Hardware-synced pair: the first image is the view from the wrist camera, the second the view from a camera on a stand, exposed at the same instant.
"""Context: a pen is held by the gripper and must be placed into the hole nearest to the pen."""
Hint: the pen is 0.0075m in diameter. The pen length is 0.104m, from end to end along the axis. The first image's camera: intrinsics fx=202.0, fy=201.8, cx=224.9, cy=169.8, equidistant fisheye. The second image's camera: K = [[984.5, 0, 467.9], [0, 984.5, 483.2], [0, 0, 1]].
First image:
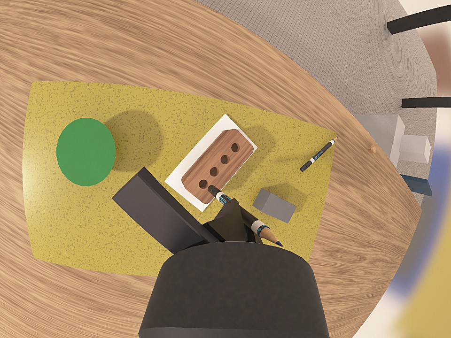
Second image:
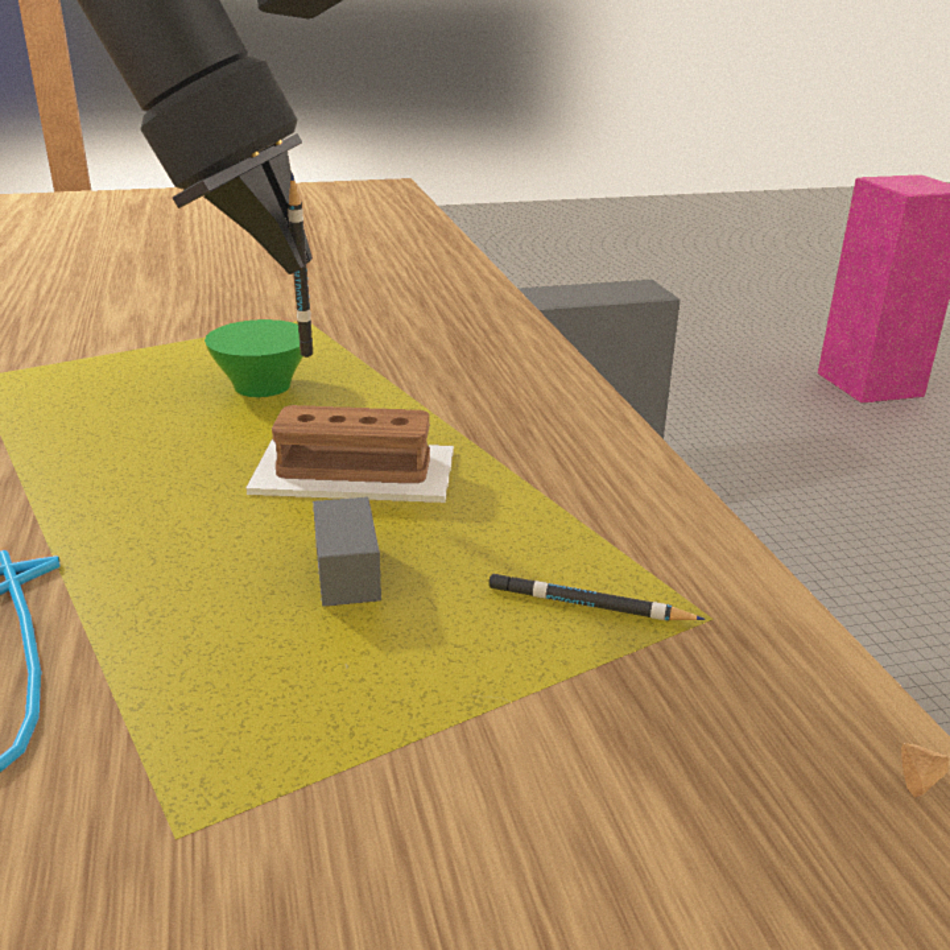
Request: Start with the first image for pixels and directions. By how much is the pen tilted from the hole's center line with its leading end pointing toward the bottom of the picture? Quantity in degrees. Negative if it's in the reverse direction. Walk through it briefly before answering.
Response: Leading end at (211, 188)
50 mm back along its center line: (234, 208)
If it were straight, that would be at (228, 204)
The difference has a component of 4.3 px toward the bottom of the picture
At about 1.33 px/mm, that's 4.3 / 1.33 = 3.2 mm
Its tail end leans asin(3.2 / 50) = 4° that way, so its leading end points toward the top of the picture
=> -4
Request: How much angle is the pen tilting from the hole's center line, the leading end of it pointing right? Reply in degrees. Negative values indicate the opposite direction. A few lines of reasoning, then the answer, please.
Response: Leading end at (211, 188)
50 mm back along its center line: (234, 208)
If it were straight, that would be at (228, 204)
The difference has a component of 6.2 px right
At about 1.33 px/mm, that's 6.2 / 1.33 = 4.7 mm
Its tail end leans asin(4.7 / 50) = 5° that way, so its leading end points left
=> -5
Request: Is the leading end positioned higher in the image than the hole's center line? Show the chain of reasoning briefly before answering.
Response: Leading end at (211, 188), hole at (203, 184)
Gap along the axis ≈ 37.9 mm
Pushed straight in, it lands at (202, 180)
Its miss has a component of 3.8 px toward the top of the picture
Scale that way ≈ 0.88 px/mm
Offset = 3.8 / 0.88 = 4.3 mm
=> Yes
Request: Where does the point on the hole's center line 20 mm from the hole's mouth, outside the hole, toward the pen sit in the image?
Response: (207, 188)
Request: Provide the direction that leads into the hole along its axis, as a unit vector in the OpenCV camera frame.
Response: [-0.32, -0.15, 0.94]
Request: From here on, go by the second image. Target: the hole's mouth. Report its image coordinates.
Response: (305, 418)
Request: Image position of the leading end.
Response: (307, 355)
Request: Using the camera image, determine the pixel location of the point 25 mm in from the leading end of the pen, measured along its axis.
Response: (303, 315)
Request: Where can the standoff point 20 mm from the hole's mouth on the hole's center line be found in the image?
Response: (303, 386)
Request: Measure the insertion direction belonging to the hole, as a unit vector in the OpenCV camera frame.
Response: [-0.01, 0.88, 0.48]
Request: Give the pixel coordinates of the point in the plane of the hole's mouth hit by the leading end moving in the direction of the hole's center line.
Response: (311, 415)
